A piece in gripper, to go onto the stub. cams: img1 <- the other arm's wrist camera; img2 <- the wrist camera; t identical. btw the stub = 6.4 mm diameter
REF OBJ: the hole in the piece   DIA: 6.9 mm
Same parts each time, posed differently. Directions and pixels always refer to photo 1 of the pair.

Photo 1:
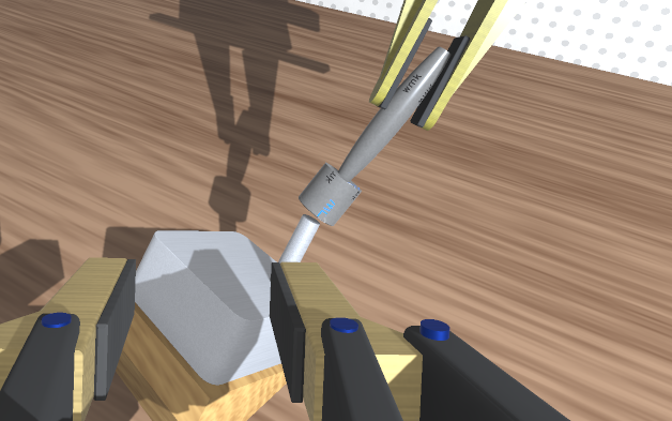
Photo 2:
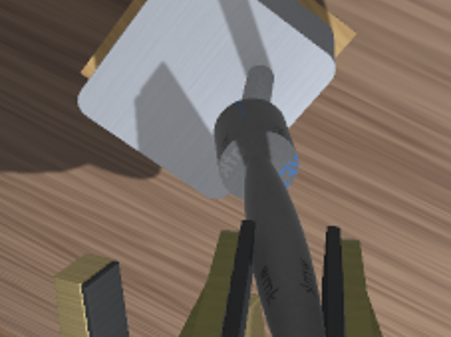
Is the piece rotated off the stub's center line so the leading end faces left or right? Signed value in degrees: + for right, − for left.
-11

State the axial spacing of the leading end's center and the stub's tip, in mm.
3.0

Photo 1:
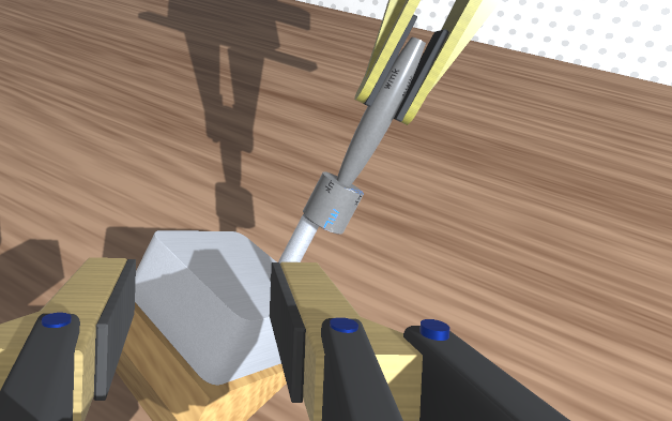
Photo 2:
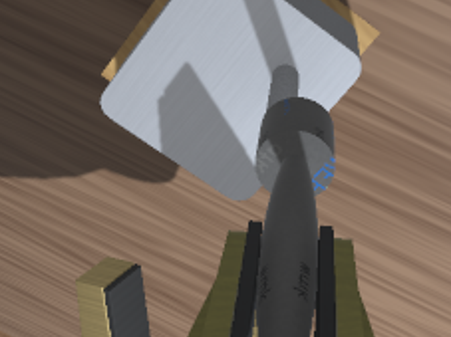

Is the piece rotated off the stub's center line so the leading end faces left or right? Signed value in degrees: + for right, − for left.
0

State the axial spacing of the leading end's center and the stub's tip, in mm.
1.0

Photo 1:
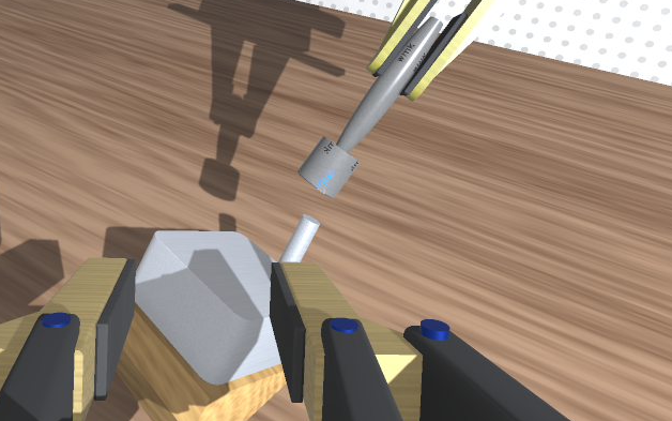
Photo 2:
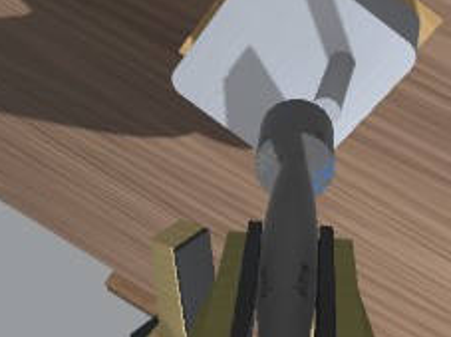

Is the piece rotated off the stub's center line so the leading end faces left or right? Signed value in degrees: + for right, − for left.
-9

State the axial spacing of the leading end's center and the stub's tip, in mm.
10.8
